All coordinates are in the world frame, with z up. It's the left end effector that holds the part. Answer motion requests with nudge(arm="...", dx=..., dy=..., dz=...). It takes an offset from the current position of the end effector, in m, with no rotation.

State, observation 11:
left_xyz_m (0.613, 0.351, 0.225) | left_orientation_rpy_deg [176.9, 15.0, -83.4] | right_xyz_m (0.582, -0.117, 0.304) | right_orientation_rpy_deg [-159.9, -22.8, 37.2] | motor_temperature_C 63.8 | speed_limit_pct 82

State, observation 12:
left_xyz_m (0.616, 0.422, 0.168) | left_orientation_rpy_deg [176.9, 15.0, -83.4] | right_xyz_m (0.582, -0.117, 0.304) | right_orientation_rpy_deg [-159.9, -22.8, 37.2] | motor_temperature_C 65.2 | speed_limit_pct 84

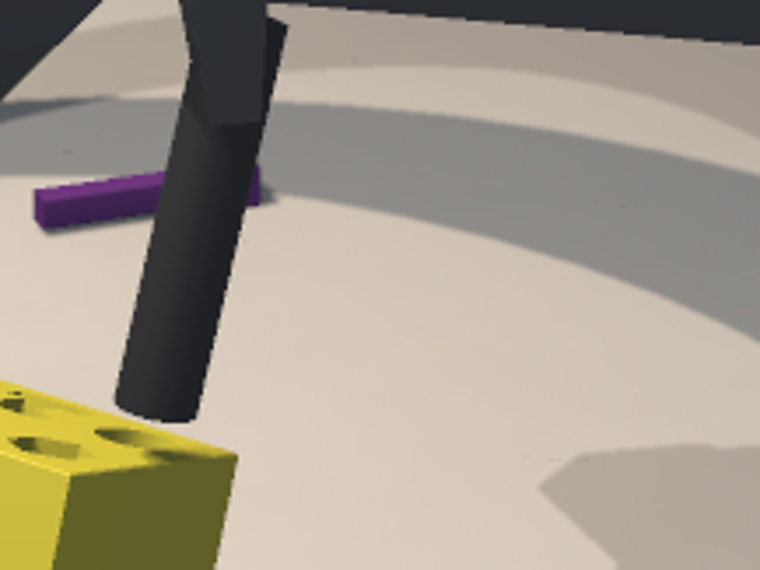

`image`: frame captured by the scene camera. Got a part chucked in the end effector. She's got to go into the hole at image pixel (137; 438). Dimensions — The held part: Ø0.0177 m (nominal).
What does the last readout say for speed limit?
84%

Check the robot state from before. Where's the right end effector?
(0.582, -0.117, 0.304)

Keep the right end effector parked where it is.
nudge(arm="right", dx=0.000, dy=0.000, dz=0.000)

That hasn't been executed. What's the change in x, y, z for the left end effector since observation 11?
(0.003, 0.071, -0.057)
